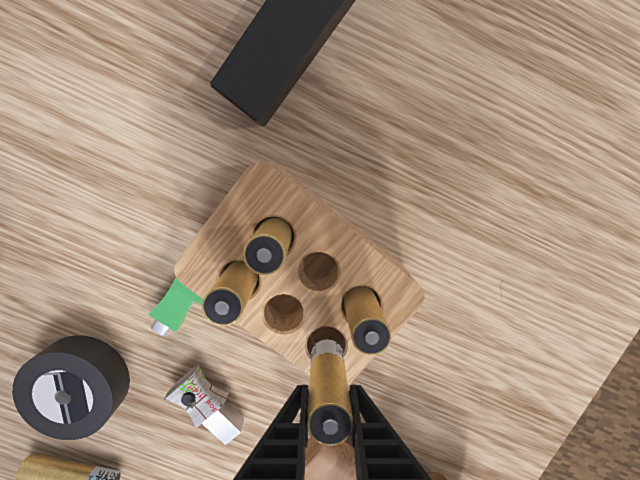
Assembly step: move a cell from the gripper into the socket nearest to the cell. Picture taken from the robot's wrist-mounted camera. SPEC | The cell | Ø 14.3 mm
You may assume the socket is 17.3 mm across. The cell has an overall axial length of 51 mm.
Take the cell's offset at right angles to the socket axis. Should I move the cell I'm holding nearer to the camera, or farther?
I should move it nearer.
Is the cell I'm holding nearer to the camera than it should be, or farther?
It's farther than it should be.
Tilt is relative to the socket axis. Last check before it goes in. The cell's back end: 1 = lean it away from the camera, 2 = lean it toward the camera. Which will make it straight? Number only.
1
